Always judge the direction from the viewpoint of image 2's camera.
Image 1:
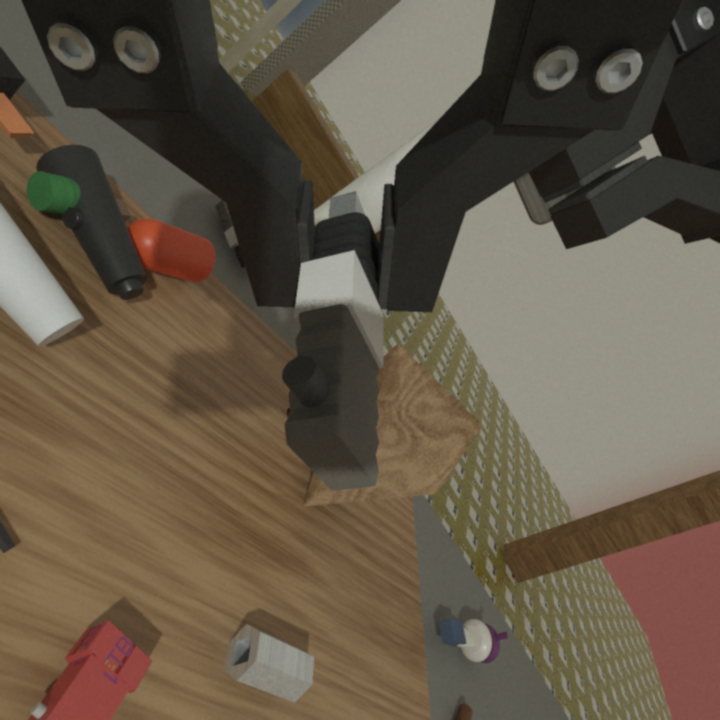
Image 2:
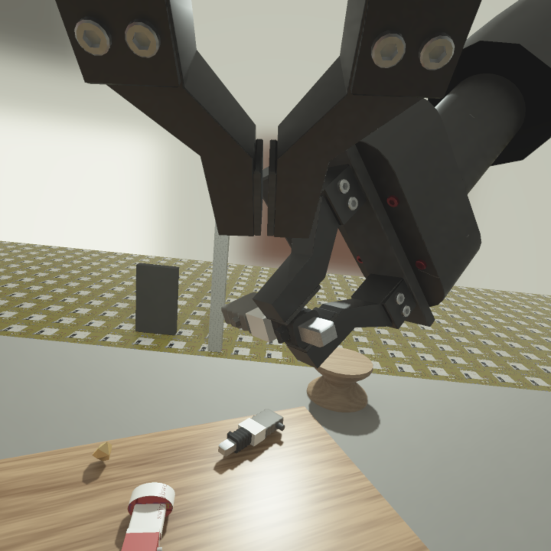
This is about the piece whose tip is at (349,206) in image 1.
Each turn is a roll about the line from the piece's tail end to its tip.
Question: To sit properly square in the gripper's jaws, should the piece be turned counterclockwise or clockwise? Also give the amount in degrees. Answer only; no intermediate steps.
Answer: counterclockwise, 20°

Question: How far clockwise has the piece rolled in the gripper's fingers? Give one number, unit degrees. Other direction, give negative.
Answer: 20
